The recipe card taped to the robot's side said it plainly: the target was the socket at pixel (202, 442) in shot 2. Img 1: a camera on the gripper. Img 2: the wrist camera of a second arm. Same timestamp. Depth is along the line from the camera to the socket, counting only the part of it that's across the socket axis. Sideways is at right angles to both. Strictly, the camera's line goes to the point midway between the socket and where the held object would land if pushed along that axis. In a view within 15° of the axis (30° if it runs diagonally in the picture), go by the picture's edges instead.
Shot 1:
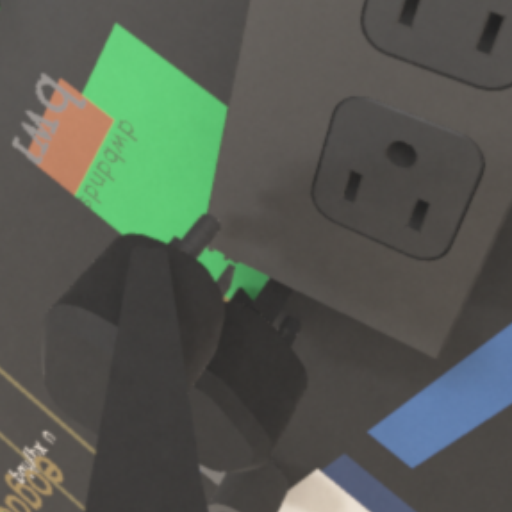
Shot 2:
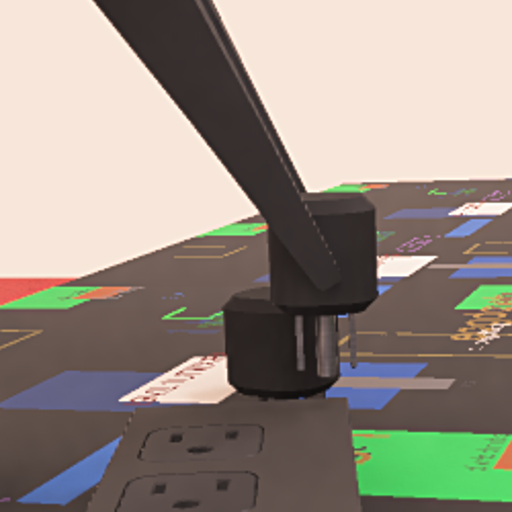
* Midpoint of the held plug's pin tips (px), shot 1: (206, 242)
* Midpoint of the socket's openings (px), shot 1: (391, 180)
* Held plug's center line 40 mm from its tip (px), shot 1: (95, 384)
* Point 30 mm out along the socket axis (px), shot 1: (334, 284)
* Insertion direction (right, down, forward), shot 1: [0.50, -0.45, 0.74]
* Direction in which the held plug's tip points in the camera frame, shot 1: [0.51, -0.46, 0.73]
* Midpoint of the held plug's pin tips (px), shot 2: (327, 371)
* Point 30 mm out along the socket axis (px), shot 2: (192, 309)
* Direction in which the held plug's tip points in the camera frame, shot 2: [0.05, 0.96, 0.29]
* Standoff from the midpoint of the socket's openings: 9.0 mm
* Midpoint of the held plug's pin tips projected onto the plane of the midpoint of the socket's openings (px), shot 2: (329, 407)
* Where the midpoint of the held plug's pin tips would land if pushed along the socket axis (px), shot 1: (226, 217)

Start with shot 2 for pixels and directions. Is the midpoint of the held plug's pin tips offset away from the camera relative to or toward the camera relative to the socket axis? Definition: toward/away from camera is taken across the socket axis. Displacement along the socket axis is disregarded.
Away

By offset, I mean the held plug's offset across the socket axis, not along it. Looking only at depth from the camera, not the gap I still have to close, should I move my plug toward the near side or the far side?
Toward the near side.
